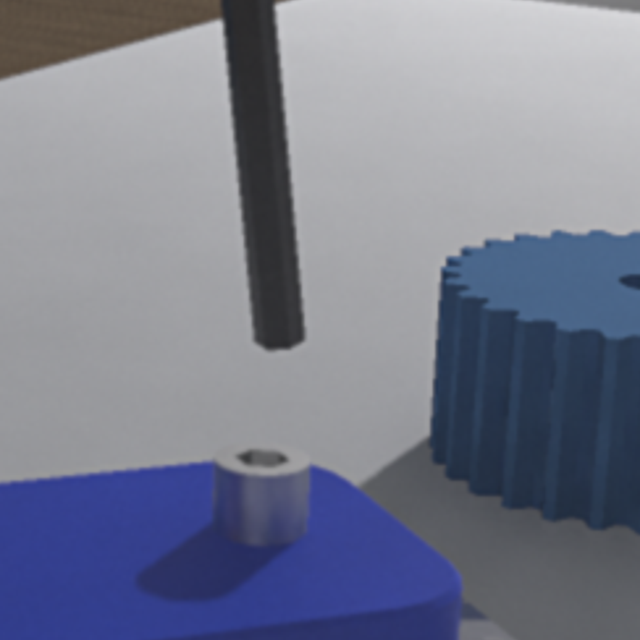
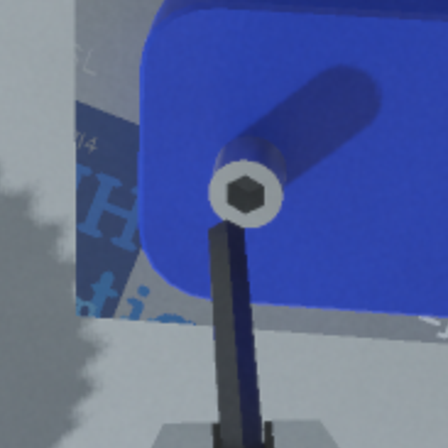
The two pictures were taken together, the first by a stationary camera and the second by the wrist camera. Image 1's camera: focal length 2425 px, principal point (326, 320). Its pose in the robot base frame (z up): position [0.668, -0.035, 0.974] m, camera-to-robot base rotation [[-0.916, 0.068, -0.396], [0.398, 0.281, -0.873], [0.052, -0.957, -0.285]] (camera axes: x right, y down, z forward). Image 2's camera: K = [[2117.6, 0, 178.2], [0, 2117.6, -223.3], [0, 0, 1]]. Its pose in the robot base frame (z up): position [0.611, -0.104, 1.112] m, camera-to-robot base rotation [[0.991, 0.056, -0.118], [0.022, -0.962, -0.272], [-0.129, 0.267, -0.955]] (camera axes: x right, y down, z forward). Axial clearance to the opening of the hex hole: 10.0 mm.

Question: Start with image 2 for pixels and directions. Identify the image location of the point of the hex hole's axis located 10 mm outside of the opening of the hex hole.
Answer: (235, 238)

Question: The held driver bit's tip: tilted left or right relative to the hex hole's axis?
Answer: Left

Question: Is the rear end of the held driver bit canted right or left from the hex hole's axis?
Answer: Right

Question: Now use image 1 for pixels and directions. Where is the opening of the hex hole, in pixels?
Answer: (262, 458)

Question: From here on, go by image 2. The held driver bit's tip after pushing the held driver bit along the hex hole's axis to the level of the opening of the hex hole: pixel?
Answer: (236, 192)

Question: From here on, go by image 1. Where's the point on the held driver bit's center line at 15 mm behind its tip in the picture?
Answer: (263, 168)

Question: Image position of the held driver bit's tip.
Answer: (280, 343)

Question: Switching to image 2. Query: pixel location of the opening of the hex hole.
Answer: (245, 194)

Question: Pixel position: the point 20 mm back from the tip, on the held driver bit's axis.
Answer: (233, 339)

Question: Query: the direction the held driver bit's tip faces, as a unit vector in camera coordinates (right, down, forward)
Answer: [-0.01, -0.28, 0.96]

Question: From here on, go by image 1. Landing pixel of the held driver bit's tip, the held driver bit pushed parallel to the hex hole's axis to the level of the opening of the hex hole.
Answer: (274, 457)

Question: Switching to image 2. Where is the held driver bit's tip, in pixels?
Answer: (226, 236)

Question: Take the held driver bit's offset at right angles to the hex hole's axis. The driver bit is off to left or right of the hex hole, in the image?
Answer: Left

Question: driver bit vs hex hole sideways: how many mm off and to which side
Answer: 1.0 mm, left
